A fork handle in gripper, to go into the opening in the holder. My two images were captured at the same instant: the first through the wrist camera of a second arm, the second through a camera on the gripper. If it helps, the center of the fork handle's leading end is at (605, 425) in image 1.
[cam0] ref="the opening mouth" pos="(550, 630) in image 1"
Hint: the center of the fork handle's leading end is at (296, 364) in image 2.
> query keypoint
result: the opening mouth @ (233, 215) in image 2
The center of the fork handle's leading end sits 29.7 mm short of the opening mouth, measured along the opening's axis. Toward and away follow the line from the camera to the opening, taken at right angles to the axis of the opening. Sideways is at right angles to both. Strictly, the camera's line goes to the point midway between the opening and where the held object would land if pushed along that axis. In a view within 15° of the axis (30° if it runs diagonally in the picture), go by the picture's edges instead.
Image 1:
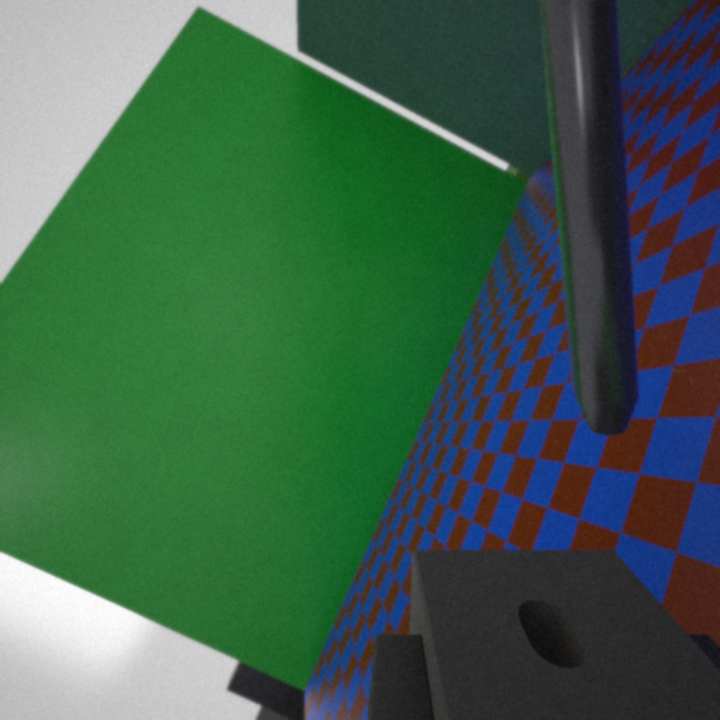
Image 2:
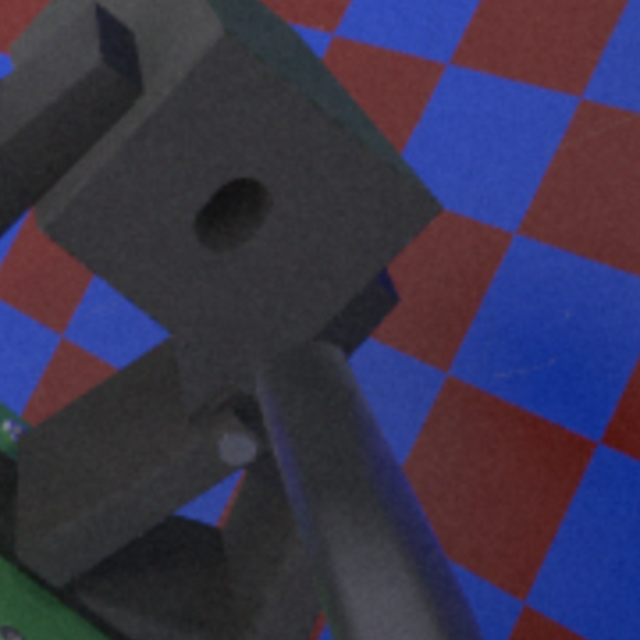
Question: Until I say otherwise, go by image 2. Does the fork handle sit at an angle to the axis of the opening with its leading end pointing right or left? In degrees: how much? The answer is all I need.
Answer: right, 1°

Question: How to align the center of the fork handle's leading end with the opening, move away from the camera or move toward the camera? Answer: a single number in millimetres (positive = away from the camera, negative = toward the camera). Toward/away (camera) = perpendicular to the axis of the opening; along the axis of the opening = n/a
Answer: -2.8

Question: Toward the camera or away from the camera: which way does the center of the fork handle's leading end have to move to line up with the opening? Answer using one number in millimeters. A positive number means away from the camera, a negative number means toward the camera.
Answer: -2.8

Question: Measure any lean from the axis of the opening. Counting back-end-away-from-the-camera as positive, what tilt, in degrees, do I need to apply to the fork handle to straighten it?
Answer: 10 degrees

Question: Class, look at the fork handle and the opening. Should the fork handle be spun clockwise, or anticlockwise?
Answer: anticlockwise

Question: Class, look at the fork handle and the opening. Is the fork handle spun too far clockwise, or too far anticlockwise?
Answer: clockwise
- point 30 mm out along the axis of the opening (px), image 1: (578, 416)
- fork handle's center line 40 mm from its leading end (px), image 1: (577, 26)
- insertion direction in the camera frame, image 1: [0.00, 0.97, 0.23]
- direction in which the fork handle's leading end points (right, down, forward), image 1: [0.17, 0.97, 0.17]
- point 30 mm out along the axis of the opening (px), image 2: (293, 339)
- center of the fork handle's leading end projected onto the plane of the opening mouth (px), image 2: (237, 237)
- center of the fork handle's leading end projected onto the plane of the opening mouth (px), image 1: (574, 643)

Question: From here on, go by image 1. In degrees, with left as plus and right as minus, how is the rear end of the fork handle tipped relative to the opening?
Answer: +10°

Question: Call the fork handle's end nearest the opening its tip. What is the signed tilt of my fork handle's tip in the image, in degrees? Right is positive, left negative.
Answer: 10°
